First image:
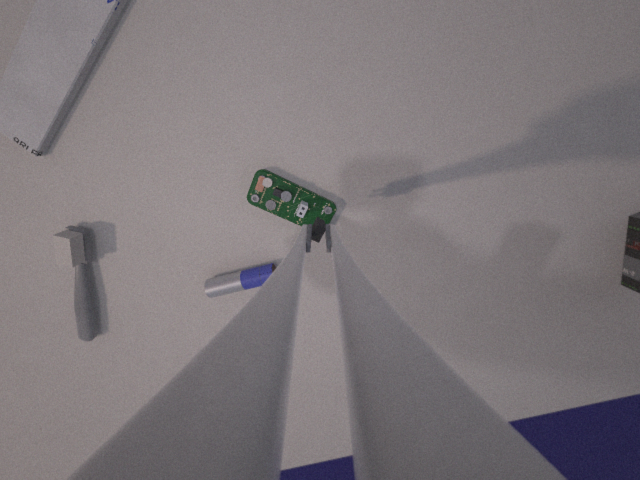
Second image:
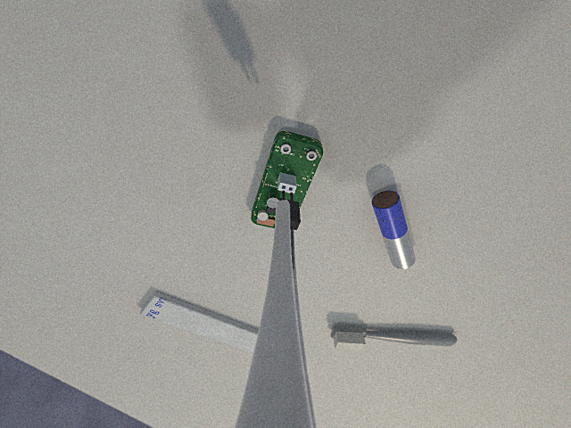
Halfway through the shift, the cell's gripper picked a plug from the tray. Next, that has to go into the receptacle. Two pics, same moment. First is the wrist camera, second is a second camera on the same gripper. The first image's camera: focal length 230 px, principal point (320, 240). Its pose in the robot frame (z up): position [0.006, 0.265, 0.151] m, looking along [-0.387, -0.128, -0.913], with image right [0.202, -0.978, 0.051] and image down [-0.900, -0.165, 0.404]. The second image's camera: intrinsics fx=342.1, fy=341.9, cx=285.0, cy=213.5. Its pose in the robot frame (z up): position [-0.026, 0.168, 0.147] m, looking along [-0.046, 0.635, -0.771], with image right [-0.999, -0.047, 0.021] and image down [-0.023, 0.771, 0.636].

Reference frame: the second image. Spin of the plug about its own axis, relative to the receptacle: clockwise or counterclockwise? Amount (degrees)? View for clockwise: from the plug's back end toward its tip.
Unclear from this view: probably between 25° clockwise and 5° counterclockwise. I'd look again from closer, or from another side.
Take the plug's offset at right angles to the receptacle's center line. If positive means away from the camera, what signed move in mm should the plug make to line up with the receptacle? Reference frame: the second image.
+8.4 mm
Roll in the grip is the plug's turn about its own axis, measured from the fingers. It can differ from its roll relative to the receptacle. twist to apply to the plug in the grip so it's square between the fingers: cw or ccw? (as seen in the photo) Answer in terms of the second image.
ccw
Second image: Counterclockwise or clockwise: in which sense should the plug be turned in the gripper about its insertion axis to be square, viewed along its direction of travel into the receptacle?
Counterclockwise
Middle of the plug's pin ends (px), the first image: (316, 220)
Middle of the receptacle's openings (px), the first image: (302, 211)
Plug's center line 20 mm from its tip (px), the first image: (318, 234)
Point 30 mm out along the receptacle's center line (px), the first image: (300, 228)
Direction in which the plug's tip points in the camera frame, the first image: [-0.05, -0.40, 0.91]
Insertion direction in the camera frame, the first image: [-0.05, -0.40, 0.91]
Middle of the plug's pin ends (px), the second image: (287, 192)
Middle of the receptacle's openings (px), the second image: (287, 188)
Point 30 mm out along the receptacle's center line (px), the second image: (289, 231)
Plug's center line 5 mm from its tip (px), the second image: (287, 199)
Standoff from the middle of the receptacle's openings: 14.9 mm
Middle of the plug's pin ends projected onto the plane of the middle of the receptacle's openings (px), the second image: (286, 173)
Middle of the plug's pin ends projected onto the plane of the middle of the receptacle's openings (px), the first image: (315, 212)
